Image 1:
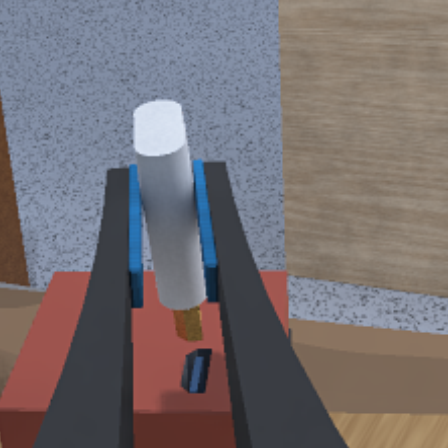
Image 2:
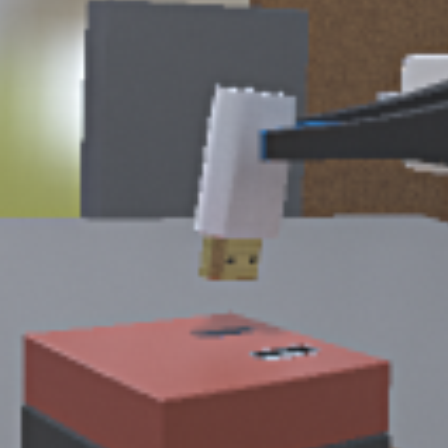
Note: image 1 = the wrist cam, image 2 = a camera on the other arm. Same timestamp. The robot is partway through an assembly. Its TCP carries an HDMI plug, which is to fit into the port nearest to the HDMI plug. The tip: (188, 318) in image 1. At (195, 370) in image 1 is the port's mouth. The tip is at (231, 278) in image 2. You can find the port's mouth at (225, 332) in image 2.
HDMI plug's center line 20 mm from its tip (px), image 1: (173, 223)
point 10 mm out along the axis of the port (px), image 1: (192, 323)
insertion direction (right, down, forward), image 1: [0.09, 0.87, 0.48]
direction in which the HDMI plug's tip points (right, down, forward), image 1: [0.15, 0.82, 0.55]
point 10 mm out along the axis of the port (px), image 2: (227, 284)
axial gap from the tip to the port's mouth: 11 mm
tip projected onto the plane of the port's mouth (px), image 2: (229, 332)
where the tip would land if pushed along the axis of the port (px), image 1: (192, 372)

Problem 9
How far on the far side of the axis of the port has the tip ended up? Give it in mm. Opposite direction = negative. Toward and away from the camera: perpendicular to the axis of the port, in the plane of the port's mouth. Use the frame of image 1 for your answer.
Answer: -1

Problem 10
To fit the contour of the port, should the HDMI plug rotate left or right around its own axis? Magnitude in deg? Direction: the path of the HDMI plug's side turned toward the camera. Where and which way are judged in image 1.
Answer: 9° left

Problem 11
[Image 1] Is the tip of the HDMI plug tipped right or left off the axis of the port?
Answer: right

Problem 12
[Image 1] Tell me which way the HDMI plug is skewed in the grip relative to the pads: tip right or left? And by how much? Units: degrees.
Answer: 4° right

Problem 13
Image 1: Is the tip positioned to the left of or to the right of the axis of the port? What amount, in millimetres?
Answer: 1 mm left

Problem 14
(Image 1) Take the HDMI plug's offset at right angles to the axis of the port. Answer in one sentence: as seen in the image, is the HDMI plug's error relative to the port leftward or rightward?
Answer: Its error is leftward.

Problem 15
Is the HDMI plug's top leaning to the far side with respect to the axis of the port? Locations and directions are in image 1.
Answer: no

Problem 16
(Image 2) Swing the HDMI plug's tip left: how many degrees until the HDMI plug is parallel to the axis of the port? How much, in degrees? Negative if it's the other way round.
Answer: -6
